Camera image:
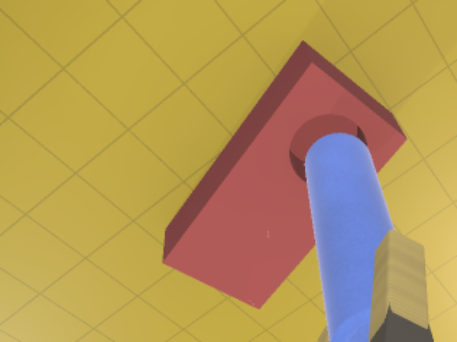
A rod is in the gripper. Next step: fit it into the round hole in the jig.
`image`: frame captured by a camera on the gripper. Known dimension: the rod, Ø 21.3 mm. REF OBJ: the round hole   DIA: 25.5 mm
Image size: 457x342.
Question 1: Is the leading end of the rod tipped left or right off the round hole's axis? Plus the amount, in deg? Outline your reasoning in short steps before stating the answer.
Leading end at [337, 161]
50 mm back along its center line: [358, 254]
If it were straight, that would be at [369, 248]
The difference has a component of 12.3 px left
At about 3.88 px/mm, that's 12.3 / 3.88 = 3.2 mm
Its back end leans asin(3.2 / 50) = 4° that way, so its leading end points right
So: 4° right
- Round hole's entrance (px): [329, 152]
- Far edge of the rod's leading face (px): [345, 184]
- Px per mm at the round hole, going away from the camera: 2.9
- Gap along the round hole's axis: 4.7 mm
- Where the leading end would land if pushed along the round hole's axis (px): [335, 155]
